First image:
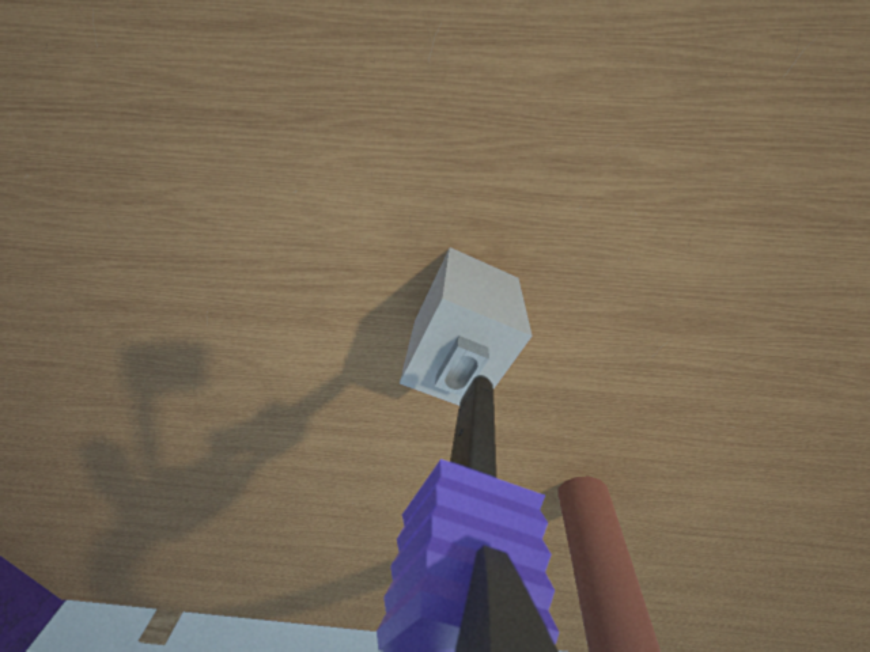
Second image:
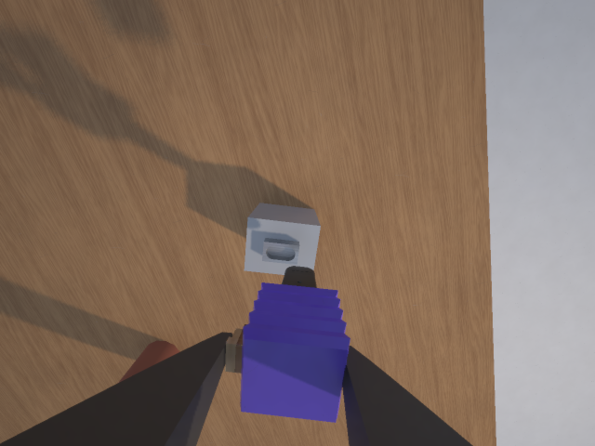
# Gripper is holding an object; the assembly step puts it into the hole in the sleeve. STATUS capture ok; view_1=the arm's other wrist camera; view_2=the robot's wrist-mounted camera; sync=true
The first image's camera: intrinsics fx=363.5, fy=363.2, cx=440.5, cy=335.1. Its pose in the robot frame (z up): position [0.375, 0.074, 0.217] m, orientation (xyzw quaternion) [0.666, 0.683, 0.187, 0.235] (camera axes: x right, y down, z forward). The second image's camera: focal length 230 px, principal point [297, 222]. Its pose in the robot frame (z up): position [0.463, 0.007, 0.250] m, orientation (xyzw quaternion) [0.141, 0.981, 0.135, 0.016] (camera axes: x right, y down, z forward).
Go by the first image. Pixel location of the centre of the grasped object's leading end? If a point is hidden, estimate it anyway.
[476, 387]

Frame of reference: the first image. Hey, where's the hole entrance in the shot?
[461, 373]

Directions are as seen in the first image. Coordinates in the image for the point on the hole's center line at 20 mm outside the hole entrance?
[459, 401]

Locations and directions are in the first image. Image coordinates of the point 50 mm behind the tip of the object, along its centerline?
[468, 497]

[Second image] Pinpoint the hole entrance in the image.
[280, 253]

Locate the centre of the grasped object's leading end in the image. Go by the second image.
[300, 270]

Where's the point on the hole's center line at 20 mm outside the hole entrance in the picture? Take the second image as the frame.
[278, 264]

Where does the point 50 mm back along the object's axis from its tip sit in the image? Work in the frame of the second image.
[296, 313]

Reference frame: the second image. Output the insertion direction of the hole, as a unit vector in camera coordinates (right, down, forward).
[-0.01, -0.27, 0.96]

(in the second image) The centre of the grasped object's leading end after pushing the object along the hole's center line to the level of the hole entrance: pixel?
[299, 256]

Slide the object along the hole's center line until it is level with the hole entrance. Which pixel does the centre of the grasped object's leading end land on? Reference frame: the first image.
[476, 351]

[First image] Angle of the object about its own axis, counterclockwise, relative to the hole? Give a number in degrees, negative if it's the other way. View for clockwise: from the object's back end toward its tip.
2

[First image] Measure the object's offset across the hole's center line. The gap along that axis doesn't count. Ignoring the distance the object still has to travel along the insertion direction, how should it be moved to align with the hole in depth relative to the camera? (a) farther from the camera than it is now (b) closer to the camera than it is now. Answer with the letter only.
a

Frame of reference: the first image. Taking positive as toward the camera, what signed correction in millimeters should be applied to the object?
-13.9 mm

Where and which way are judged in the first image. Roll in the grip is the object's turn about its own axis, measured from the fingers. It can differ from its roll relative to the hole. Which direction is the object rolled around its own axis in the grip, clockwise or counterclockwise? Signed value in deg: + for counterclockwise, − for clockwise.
0

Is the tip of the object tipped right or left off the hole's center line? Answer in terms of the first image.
right

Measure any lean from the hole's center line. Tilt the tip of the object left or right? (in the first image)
Left

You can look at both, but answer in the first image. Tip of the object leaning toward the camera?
Yes

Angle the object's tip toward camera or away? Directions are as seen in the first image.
away

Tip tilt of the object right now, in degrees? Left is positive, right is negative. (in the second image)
-3°
